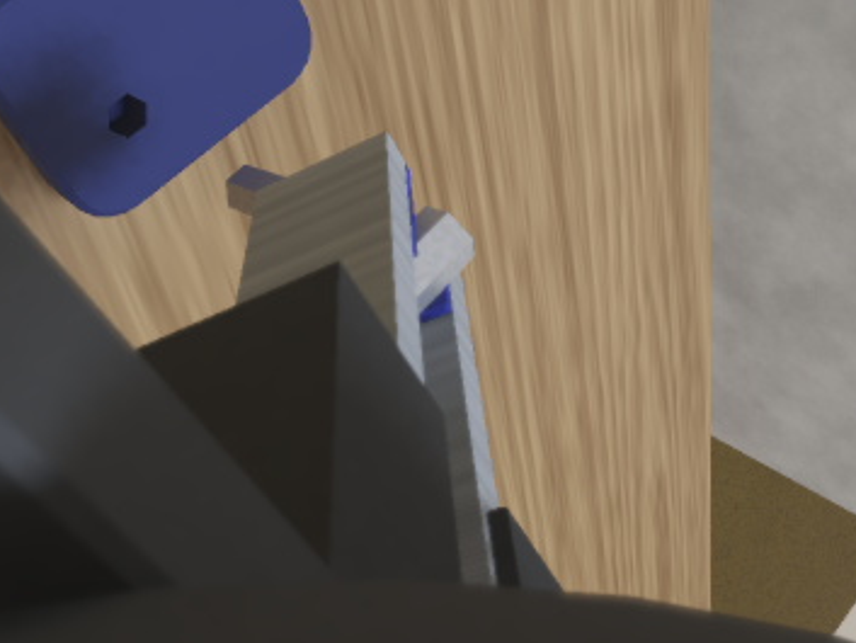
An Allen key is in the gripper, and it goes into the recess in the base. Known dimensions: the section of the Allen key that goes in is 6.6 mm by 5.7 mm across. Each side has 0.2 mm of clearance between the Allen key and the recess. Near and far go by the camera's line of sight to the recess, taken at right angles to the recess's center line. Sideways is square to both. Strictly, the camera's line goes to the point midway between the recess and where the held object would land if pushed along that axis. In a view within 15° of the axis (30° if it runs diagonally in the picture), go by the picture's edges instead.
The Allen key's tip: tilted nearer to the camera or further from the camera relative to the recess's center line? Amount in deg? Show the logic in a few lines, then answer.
Tip at [245, 189]
30 mm back along its center line: [382, 238]
If it were straight, that would be at [403, 277]
The difference has a component of 33.8 px nearer to the camera
At about 6.65 px/mm, that's 33.8 / 6.65 = 5.1 mm
Its tail end leans asin(5.1 / 30) = 10° that way, so its tip points further from the camera
=> further, 10°
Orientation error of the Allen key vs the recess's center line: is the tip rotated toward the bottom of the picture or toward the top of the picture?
down
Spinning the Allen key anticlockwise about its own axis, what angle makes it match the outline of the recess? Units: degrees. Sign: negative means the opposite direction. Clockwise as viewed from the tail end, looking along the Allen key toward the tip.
-2
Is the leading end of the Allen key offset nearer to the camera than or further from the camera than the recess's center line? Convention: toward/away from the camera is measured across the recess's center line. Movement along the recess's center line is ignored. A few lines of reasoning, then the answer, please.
Tip at [245, 189], recess at [127, 116]
Gap along the axis ≈ 31.3 mm
Pushed straight in, it lands at [135, 127]
Its miss has a component of 12.1 px further from the camera
Scale that way ≈ 5.92 px/mm
Offset = 12.1 / 5.92 = 2.0 mm
=> further
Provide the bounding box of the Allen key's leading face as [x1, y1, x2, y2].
[224, 164, 266, 213]
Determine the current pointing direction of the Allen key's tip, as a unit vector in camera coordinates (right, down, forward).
[-0.55, -0.14, 0.82]
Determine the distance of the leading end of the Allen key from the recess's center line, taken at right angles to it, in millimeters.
2.2 mm
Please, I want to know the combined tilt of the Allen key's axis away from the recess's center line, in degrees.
11°
